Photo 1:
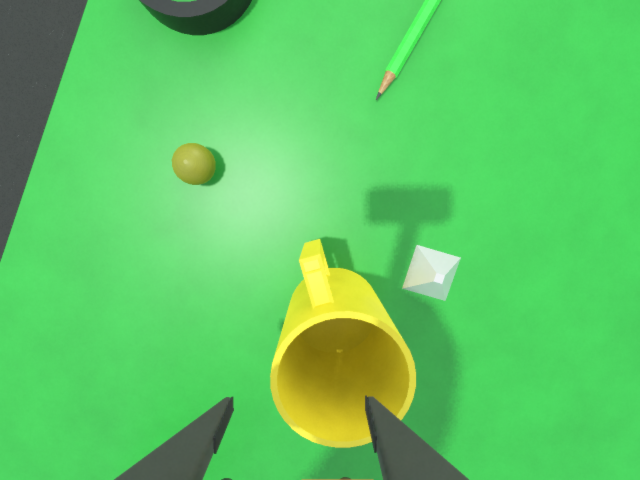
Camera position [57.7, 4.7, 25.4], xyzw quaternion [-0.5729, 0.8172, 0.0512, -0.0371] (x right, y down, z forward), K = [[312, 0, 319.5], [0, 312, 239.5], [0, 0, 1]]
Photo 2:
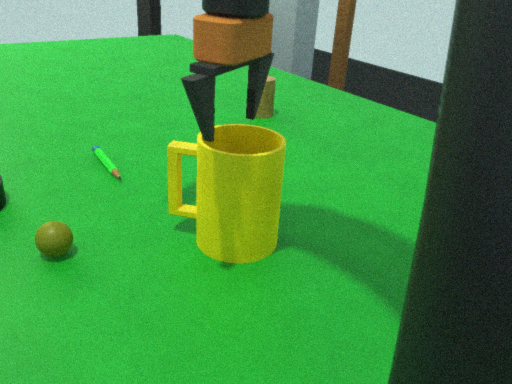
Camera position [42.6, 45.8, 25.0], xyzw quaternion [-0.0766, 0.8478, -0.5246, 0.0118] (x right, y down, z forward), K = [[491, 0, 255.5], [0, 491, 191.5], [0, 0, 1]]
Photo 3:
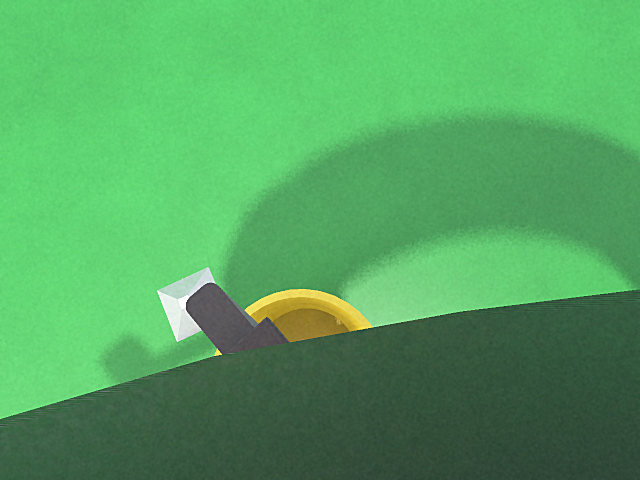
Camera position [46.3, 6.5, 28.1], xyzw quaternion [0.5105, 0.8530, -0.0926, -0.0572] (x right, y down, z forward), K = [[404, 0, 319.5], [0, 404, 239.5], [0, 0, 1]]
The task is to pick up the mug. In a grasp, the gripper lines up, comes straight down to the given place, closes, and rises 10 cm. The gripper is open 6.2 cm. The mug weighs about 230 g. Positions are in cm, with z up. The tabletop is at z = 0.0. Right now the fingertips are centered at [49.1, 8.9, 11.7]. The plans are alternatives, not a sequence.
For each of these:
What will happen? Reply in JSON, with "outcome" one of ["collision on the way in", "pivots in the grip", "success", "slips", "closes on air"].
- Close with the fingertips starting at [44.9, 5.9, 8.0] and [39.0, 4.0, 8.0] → {"outcome": "collision on the way in"}
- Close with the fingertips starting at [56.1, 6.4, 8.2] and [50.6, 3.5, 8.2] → {"outcome": "collision on the way in"}
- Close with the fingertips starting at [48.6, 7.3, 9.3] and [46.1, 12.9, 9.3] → {"outcome": "success"}
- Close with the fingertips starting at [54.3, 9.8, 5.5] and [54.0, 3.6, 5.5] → {"outcome": "success"}
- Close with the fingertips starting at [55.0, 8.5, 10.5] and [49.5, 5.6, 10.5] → {"outcome": "closes on air"}
